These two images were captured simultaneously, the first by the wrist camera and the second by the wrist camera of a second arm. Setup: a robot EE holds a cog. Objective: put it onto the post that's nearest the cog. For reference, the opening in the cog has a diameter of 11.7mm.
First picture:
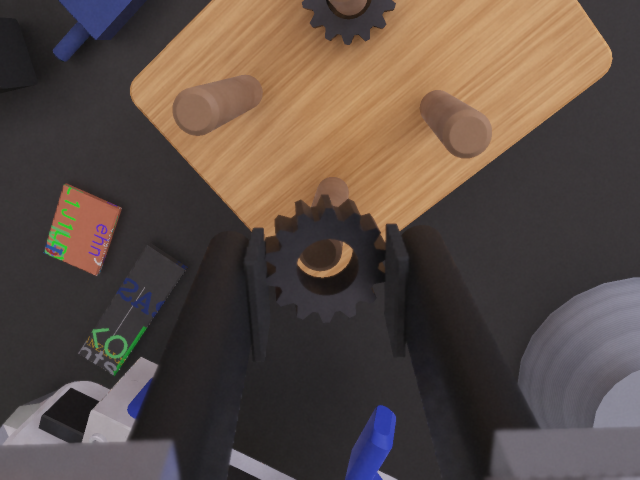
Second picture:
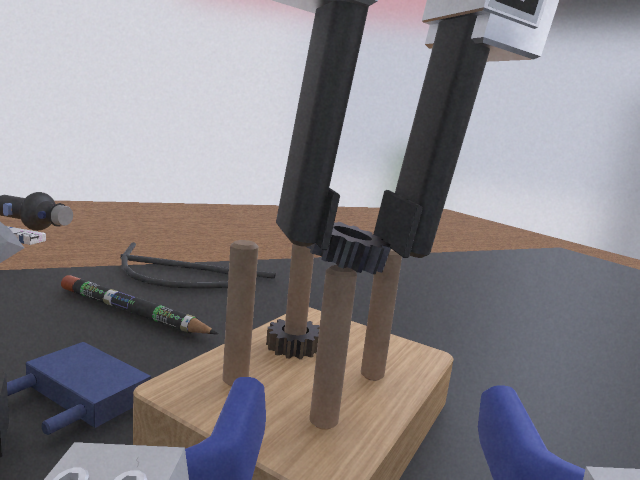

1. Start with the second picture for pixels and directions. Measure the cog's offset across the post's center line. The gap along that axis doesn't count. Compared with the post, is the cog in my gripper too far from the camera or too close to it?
It's too far from the camera.
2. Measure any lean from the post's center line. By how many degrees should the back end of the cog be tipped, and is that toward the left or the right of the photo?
11°, toward the left.
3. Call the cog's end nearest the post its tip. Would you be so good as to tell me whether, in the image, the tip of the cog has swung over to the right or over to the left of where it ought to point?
It has swung 11° over to the left.
